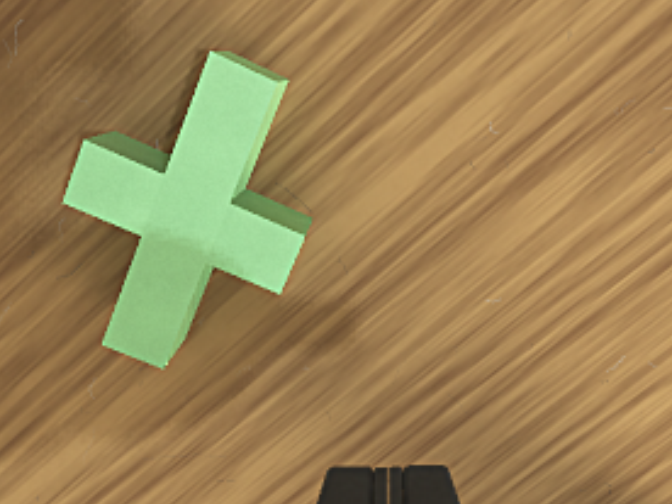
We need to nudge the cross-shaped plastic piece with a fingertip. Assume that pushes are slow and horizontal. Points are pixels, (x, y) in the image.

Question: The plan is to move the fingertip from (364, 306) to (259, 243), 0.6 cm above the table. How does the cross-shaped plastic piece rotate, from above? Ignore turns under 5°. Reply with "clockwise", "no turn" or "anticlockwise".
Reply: no turn

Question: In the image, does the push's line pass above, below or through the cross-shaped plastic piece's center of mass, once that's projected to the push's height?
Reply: Through it
